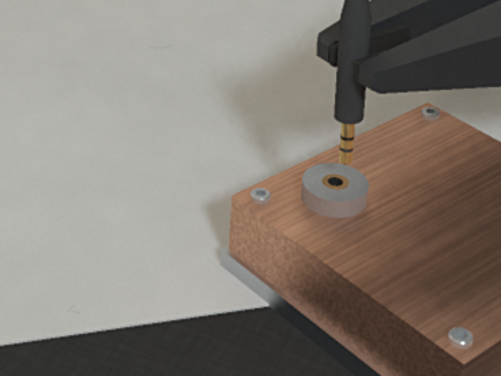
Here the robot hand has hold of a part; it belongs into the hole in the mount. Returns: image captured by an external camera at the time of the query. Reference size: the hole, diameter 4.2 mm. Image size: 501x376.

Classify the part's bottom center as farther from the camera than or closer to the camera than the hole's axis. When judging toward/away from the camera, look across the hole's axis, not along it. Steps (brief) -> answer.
Bottom at (345, 162), hole at (335, 181)
Gap along the axis ≈ 8.4 mm
Pushed straight in, it lands at (342, 188)
Its miss has a component of 5.3 px closer to the camera
Scale that way ≈ 2.15 px/mm
Offset = 5.3 / 2.15 = 2.5 mm
Final answer: closer

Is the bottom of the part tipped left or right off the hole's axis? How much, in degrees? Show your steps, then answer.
Bottom at (345, 162)
30 mm back along its center line: (352, 62)
If it were straight, that would be at (357, 64)
The difference has a component of 5.4 px left
At about 4.06 px/mm, that's 5.4 / 4.06 = 1.3 mm
Its top leans asin(1.3 / 30) = 2° that way, so its bottom points right
Final answer: right, 2°
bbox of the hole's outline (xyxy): [327, 177, 343, 186]
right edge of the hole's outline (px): (343, 182)
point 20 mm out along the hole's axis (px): (342, 119)
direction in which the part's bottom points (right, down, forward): [0.04, 0.88, 0.47]
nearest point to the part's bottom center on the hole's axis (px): (338, 156)
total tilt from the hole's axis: 3°
